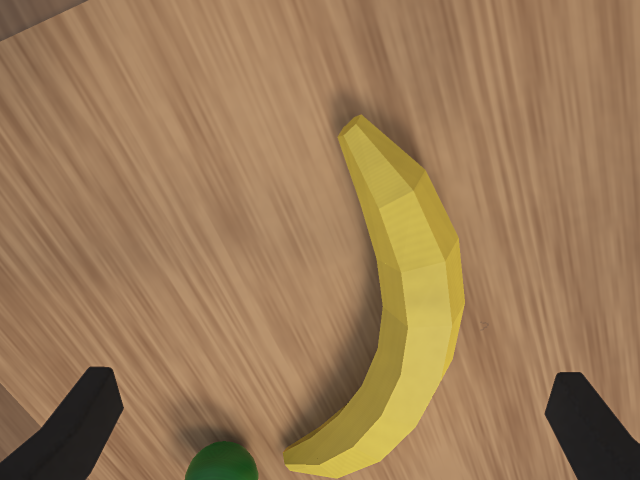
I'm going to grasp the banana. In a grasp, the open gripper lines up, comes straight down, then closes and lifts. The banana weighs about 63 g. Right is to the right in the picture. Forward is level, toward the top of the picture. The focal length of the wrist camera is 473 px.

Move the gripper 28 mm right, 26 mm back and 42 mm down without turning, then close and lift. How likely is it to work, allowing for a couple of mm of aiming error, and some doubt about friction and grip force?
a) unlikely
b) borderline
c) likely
b

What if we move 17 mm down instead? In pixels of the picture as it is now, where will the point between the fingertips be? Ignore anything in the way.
(331, 345)

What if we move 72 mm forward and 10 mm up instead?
(336, 107)

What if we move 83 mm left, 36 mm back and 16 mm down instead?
(67, 432)

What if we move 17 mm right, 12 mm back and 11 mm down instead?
(391, 393)

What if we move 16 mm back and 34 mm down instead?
(331, 350)

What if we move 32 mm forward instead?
(333, 285)

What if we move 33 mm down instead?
(332, 312)

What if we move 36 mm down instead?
(332, 306)
